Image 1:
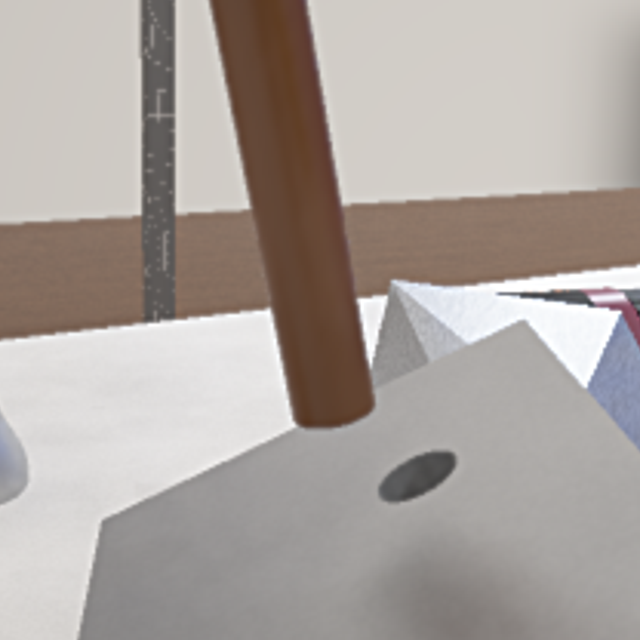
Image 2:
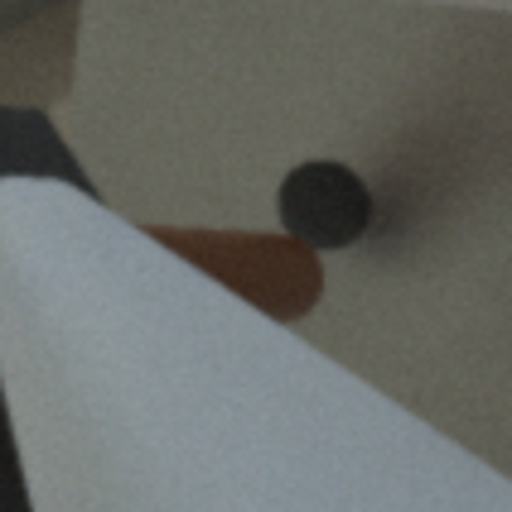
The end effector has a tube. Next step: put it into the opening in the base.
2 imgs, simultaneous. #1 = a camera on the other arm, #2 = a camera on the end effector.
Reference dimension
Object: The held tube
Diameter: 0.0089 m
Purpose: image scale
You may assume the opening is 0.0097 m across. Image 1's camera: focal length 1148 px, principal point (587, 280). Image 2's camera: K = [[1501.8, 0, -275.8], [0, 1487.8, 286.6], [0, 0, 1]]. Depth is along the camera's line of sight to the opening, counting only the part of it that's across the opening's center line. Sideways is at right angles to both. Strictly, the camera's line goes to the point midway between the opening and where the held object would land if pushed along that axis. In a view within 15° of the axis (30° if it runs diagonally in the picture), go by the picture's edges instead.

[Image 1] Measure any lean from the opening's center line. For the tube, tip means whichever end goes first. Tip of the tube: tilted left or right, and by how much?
Left by 15°
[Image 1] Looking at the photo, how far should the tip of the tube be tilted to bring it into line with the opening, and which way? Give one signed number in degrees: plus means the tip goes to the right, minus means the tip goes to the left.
15°
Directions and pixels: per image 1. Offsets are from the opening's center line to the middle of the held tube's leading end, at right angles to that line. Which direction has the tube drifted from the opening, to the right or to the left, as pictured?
It has drifted to the left.
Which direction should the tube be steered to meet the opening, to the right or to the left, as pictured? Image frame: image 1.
It should be steered to the right.
